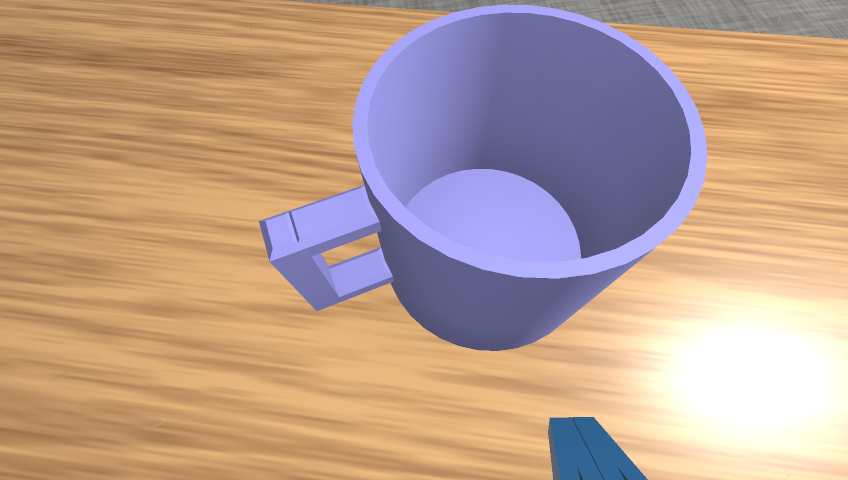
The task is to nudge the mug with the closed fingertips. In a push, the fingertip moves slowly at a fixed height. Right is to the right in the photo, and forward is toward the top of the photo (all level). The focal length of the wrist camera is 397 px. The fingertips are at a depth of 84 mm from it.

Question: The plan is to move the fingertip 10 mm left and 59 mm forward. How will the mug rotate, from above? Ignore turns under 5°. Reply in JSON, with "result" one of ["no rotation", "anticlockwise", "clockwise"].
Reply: {"result": "no rotation"}

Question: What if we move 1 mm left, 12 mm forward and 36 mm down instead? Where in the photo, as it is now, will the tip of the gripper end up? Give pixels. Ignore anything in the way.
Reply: (524, 382)

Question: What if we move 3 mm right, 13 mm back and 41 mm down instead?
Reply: (544, 474)

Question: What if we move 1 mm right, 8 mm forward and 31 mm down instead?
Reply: (535, 395)

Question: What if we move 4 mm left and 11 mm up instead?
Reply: (566, 424)

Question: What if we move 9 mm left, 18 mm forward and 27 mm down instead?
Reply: (501, 358)

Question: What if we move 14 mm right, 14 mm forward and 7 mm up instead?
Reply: (635, 350)

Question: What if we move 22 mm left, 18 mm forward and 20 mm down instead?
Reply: (459, 356)
